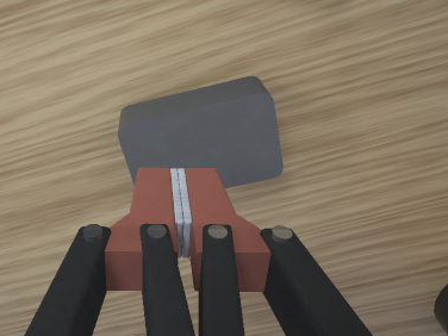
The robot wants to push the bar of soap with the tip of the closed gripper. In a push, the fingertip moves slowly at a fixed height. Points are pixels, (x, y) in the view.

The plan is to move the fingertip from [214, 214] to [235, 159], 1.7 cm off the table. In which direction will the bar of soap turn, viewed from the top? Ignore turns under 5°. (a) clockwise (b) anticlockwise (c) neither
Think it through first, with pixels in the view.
In the view, it goes mostly up.
The center of mass is at [199, 141].
The push's line passes right of the center of mass.
Pushing up, right of the center of mass, turns it counterclockwise.
Answer: b
